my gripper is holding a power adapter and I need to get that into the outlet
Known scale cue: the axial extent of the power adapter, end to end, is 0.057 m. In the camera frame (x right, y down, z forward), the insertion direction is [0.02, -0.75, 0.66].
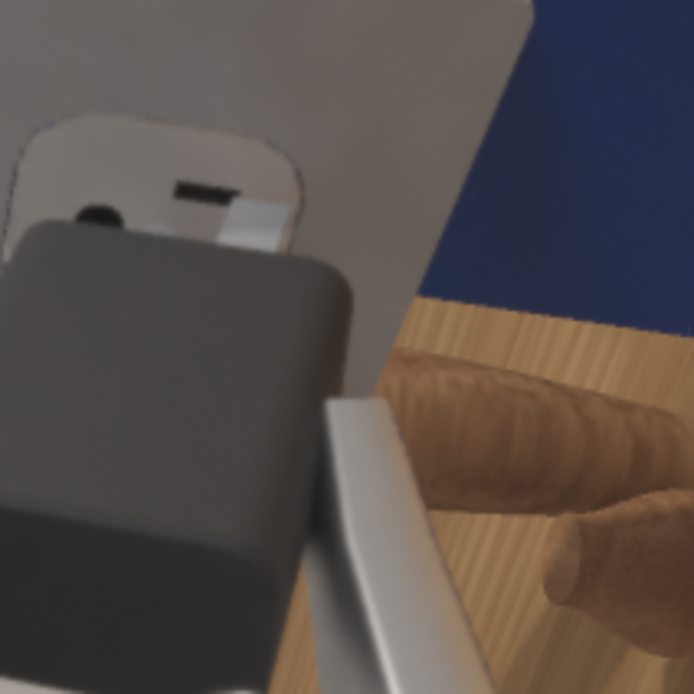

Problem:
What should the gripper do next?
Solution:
Tilt the power adapter's rear end 13.9° to the right and 5.5° further from the camera, pivoting on its tip. Roll it 10.8° clockwise, as seen from its rear end. Move the power adapter 7.1 mm to the left and 0.9 mm nearer to the camera. Then push it straight in.

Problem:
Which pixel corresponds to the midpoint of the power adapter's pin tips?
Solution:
[213, 247]

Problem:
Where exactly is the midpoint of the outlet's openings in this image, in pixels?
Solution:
[149, 232]

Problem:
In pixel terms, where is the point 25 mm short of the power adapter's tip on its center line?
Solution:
[160, 383]

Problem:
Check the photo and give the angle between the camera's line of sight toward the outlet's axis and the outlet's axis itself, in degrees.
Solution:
38.6

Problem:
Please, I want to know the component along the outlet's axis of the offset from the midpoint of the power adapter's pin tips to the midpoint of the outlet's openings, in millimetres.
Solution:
2.1

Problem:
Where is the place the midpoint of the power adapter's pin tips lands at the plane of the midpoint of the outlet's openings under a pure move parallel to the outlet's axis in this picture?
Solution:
[212, 236]

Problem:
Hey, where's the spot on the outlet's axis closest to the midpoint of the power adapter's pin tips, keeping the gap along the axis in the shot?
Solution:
[149, 243]
